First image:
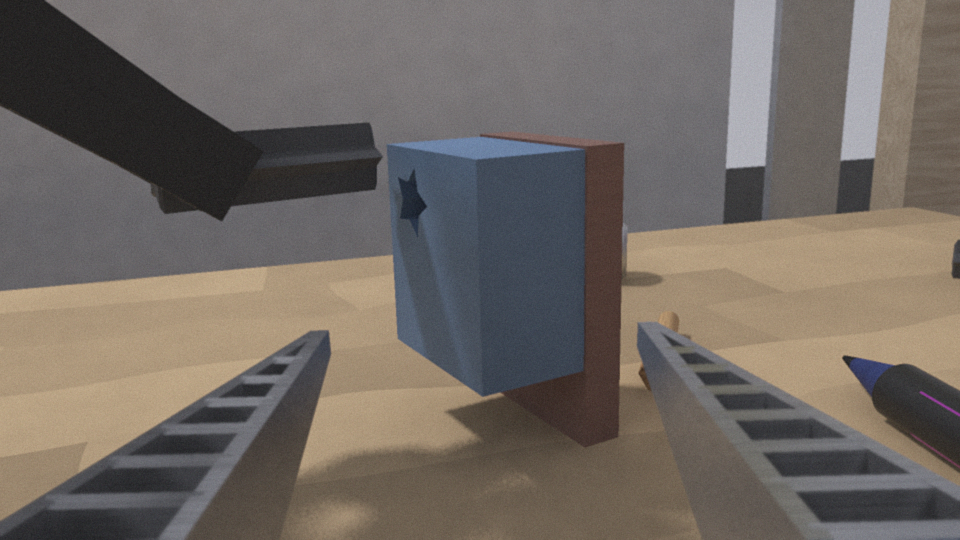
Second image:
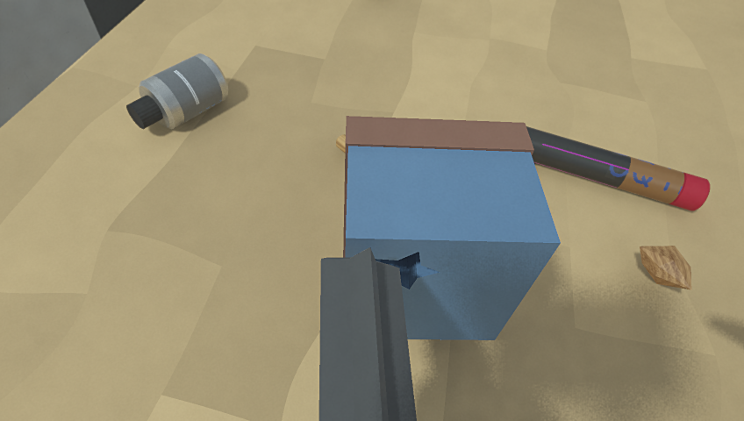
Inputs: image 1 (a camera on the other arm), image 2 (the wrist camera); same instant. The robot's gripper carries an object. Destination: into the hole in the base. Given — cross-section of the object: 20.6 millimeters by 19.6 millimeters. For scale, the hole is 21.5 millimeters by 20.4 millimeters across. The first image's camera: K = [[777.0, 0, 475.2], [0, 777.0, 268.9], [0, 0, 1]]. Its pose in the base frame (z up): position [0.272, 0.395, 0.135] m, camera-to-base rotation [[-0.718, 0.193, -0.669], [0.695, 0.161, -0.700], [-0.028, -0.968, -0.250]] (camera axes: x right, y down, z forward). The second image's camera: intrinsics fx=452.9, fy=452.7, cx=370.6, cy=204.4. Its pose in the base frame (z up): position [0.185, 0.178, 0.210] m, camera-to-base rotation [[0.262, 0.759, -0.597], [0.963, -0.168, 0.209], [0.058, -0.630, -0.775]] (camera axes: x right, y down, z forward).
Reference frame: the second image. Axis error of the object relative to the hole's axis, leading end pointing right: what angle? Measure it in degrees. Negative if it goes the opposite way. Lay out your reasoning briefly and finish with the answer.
Leading end at (357, 267)
30 mm back along its center line: (362, 387)
If it were straight, that would be at (356, 387)
The difference has a component of 6.4 px right
At about 4.63 px/mm, that's 6.4 / 4.63 = 1.4 mm
Its back end leans asin(1.4 / 30) = 3° that way, so its leading end points left
So: -3

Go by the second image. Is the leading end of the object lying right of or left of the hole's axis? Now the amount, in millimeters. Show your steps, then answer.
Leading end at (357, 267), hole at (401, 271)
Gap along the axis ≈ 6.9 mm
Pushed straight in, it lands at (357, 244)
Its miss has a component of 43.7 px left
Scale that way ≈ 3.58 px/mm
Offset = 43.7 / 3.58 = 12.2 mm
So: left, 12.2 mm

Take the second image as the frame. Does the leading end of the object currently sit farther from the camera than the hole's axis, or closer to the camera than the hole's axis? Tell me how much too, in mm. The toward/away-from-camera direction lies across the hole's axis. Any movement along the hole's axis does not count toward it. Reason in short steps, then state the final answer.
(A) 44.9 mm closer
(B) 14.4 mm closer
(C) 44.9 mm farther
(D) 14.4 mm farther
The second image: leading end at (357, 267), hole at (401, 271)
The first image: leading end at (370, 155), hole at (411, 201)
Let g be the gap along the axis, d the offset away from the second image's camera, and s the offset to the right in the second image
s ≈ -12.2 mm
In the second image it looks -1.7 mm out along the axis: 0.86 g + 0.51 d + 0.03 s = -1.7
In the first image it looks -15.5 mm across the axis (down is positive): 1.0 d + 0.09 s = -15.5
Solving: g = 7.0 mm, d = -14.4 mm
So: B

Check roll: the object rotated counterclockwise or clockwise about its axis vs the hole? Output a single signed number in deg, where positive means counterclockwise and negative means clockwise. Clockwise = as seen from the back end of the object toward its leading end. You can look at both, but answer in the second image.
3
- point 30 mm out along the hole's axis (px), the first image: (316, 212)
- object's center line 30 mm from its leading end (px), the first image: (276, 164)
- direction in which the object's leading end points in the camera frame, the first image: [0.85, -0.16, 0.51]
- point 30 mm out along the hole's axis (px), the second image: (408, 375)
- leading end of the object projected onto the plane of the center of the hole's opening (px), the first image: (391, 154)

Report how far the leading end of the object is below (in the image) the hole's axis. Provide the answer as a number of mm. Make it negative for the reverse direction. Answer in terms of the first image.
-15.2

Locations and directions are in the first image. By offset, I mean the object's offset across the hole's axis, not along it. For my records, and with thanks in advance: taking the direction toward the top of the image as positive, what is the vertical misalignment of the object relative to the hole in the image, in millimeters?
+15.2 mm

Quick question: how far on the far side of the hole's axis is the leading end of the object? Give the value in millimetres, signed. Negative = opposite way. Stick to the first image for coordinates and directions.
11.4

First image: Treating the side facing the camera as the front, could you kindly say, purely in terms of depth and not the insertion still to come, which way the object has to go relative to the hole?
Toward the front
